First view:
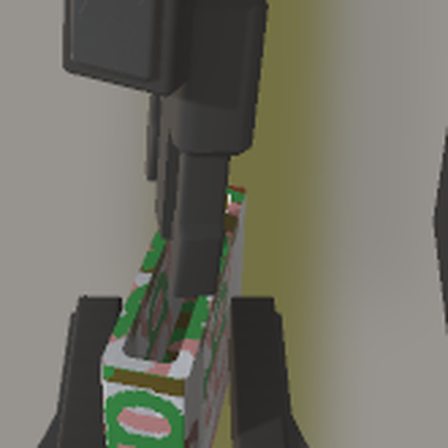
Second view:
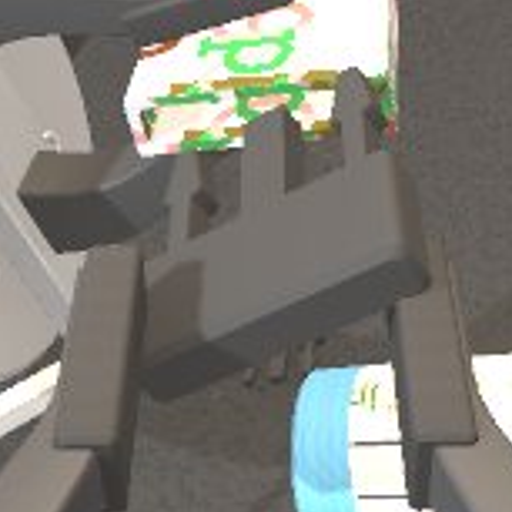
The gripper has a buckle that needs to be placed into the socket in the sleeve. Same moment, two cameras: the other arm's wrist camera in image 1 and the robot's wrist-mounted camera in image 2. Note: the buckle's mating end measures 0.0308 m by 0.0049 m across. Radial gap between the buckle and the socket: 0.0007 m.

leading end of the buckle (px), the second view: [272, 123]

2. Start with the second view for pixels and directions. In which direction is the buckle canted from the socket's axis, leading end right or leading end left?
left

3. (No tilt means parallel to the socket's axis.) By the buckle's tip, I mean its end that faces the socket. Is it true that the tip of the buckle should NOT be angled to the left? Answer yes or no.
yes

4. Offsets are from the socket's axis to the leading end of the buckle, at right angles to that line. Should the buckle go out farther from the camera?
Yes

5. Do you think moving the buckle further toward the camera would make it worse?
Yes
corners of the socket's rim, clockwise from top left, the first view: [187, 186], [232, 193], [175, 365], [119, 355]
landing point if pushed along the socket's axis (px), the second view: [275, 106]
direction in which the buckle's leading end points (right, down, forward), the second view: [0.01, -0.54, 0.84]
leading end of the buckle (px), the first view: [177, 227]
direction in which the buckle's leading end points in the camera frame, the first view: [-0.07, 0.89, 0.45]
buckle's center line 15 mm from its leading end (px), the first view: [186, 115]

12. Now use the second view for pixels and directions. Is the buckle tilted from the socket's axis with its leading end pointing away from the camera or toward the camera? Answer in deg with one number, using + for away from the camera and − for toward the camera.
0
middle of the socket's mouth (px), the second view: [258, 116]

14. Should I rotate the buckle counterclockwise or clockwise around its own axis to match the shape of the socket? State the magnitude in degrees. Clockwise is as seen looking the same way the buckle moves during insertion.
clockwise, 22°
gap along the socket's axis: 4 mm
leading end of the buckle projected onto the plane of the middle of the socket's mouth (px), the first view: [177, 250]

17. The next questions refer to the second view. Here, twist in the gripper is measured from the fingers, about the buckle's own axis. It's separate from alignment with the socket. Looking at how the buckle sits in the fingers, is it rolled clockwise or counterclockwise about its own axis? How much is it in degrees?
counterclockwise, 32°
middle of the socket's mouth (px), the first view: [182, 265]
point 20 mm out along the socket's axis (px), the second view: [239, 218]
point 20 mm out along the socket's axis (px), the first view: [183, 122]
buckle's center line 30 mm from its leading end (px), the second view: [273, 299]

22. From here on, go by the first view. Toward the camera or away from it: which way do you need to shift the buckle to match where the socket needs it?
Toward

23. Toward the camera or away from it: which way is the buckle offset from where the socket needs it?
Away
